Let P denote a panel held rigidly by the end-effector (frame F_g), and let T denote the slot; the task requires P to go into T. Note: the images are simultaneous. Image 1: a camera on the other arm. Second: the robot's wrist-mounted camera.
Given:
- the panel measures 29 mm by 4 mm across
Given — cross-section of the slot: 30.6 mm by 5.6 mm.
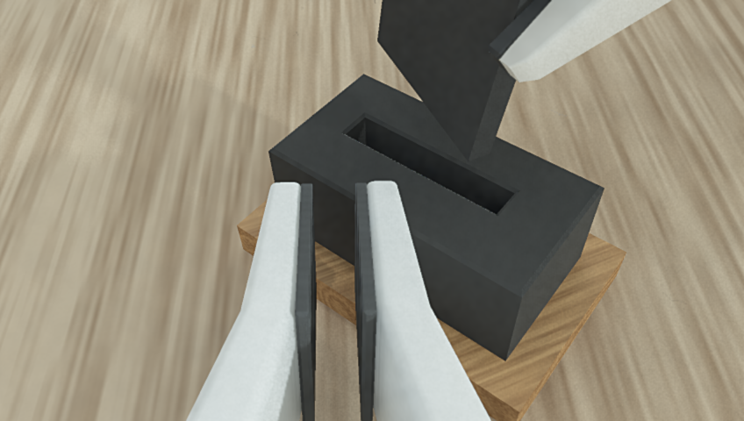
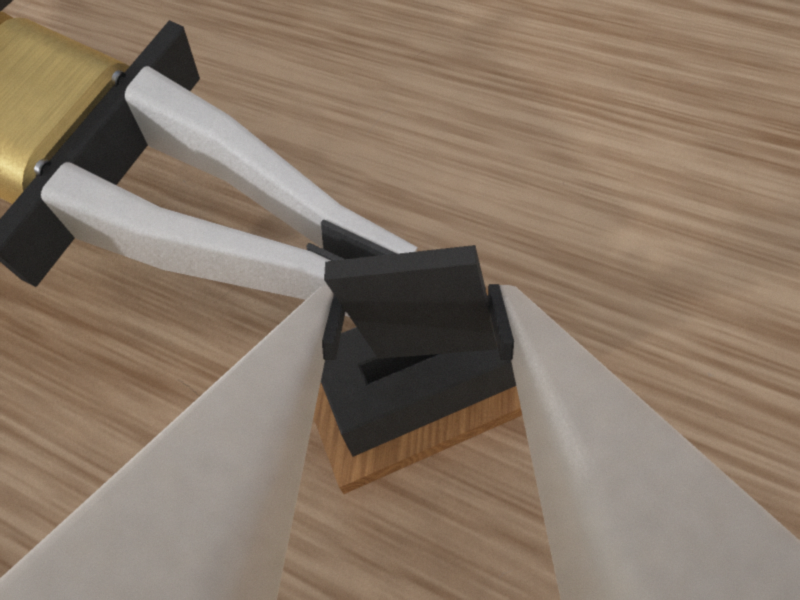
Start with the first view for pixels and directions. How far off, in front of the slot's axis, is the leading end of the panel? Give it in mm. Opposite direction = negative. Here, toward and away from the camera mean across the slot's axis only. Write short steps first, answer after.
The first view: lower end at (430, 94), slot at (426, 160)
The second view: lower end at (436, 346), slot at (418, 350)
Let g be the gap along the axis, d the offset away from the first view's camera, and s the offset to the right in the first view
s ≈ 0.1 mm
In the first view it looks 10.6 mm out along the axis: 0.71 g + 0.71 d = 10.6
In the second view it looks 0.4 mm out along the axis: 0.43 g - 0.59 d - 0.68 s = 0.4
Solving: g = 9.1 mm, d = 5.8 mm
=> -5.8
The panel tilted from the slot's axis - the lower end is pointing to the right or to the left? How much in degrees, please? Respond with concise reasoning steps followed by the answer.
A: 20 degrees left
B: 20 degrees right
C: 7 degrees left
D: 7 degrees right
Lower end at (430, 94)
10 mm back along its center line: (440, 47)
If it were straight, that would be at (432, 43)
The difference has a component of 8.0 px to the right
At about 6.66 px/mm, that's 8.0 / 6.66 = 1.2 mm
Its top leans asin(1.2 / 10) = 7° that way, so its lower end points to the left
=> C
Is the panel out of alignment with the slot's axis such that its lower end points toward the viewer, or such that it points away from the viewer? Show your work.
If it were straight, the panel would be seen about 50° from end-on
It's seen about 46° from end-on
Its top leans 50 - 46 = 4° toward the viewer, so its lower end points away from the viewer
=> away
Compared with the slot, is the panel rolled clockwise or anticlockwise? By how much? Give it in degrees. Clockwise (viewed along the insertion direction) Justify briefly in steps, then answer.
Across its lower end, its midline runs from (419, 98) to (440, 91)
Matched to the slot, that would run from (422, 101) to (437, 88)
So it's rolled about 24° clockwise
=> clockwise, 24 degrees
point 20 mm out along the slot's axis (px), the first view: (431, 62)
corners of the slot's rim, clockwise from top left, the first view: (345, 132), (365, 115), (515, 191), (496, 212)
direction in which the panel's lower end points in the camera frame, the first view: [-0.09, 0.57, 0.81]
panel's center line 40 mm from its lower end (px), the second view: (400, 266)
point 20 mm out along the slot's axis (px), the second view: (413, 313)
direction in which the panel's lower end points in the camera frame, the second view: [0.22, 0.44, 0.87]
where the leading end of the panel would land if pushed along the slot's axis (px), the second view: (438, 362)
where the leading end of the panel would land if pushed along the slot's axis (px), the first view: (428, 136)
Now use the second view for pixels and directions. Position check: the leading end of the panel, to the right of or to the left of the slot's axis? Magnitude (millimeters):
right, 4.6 mm
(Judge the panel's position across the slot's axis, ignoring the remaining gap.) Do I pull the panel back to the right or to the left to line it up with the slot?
left
